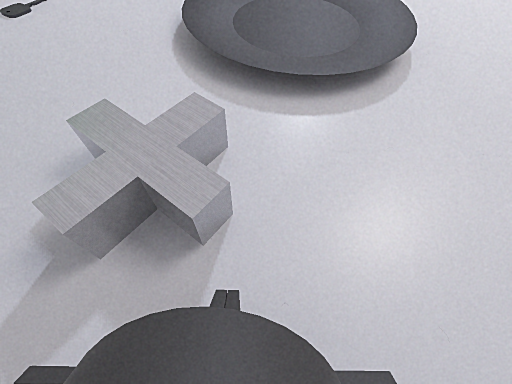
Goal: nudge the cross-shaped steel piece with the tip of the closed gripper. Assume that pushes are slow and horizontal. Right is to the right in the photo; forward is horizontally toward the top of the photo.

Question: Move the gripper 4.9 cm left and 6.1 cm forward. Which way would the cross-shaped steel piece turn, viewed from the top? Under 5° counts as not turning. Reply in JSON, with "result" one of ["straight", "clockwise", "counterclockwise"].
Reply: {"result": "straight"}

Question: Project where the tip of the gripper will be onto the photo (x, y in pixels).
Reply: [149, 189]

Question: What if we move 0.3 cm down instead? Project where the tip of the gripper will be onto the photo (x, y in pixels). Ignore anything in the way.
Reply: [227, 302]

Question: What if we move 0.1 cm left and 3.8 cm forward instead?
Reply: [229, 225]

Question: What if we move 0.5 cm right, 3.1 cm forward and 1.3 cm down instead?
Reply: [240, 246]
